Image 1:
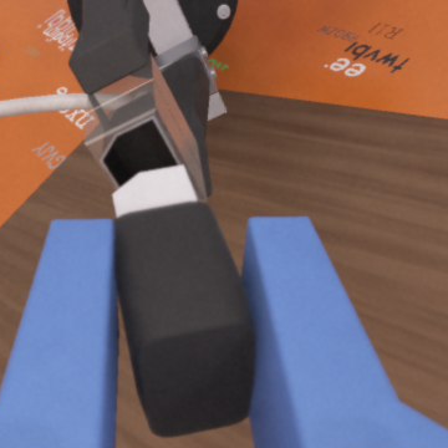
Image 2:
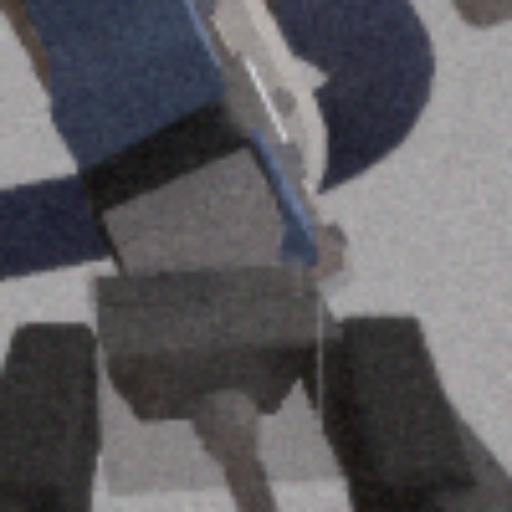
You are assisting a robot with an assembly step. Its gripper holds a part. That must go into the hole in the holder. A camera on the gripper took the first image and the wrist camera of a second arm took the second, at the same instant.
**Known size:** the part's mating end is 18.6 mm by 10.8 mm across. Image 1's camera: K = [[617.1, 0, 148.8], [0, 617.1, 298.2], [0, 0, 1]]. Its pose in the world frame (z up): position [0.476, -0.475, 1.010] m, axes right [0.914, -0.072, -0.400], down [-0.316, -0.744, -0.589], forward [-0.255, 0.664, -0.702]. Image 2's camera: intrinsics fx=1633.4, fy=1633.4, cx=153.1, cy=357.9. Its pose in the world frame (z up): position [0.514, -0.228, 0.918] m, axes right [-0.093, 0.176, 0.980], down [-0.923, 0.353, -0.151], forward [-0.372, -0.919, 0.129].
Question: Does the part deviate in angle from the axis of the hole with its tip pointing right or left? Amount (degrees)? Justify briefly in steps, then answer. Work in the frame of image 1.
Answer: Tip at (152, 221)
30 mm back along its center line: (195, 371)
If it were straight, that would be at (162, 372)
The difference has a component of 33.4 px right
At about 8.36 px/mm, that's 33.4 / 8.36 = 4.0 mm
Its rear end leans asin(4.0 / 30) = 8° that way, so its tip points left
Answer: 8° left

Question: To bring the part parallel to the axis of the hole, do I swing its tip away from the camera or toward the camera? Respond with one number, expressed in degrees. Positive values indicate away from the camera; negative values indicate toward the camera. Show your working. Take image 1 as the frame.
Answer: Tip at (152, 221)
30 mm back along its center line: (195, 371)
If it were straight, that would be at (162, 372)
The difference has a component of 3.3 px away from the camera
At about 5.36 px/mm, that's 3.3 / 5.36 = 0.6 mm
Its rear end leans asin(0.6 / 30) = 1° that way, so its tip points toward the camera
Answer: 1

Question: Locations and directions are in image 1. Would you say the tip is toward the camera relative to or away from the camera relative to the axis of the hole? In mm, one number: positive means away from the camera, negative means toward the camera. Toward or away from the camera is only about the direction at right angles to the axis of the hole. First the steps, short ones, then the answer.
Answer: Image 1: tip at (152, 221), hole at (148, 175)
Image 2: tip at (207, 252), hole at (195, 327)
Let g be the gap along the axis, d the offset away from image 1's camera, and s the offset to the right in image 1
s ≈ 0.1 mm
In image 1 it looks 7.0 mm out along the axis: 0.53 g + 0.84 d = 7.0
In image 2 it looks 3.9 mm across the axis (right is positive): -0.99 d - 0.16 s = 3.9
Solving: g = 19.5 mm, d = -4.0 mm
Answer: -4.0

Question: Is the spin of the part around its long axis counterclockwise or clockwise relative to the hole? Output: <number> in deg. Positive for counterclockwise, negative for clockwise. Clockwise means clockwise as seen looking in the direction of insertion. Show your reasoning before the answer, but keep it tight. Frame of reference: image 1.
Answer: Across its tip, its midline runs from (118, 228) to (186, 215)
Matched to the hole, that would run from (122, 237) to (183, 205)
So it's rolled about 21° clockwise
Answer: -21
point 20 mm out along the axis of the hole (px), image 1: (152, 244)
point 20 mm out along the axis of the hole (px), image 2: (176, 266)
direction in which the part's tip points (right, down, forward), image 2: [0.16, 0.46, -0.87]
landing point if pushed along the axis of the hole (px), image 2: (229, 309)
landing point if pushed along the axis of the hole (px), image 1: (148, 156)

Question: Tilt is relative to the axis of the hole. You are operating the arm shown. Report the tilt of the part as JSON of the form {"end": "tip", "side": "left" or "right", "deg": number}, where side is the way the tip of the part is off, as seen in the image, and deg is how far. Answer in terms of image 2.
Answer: {"end": "tip", "side": "right", "deg": 2}

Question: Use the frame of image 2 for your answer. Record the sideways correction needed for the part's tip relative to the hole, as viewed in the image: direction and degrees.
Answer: Left, 2°
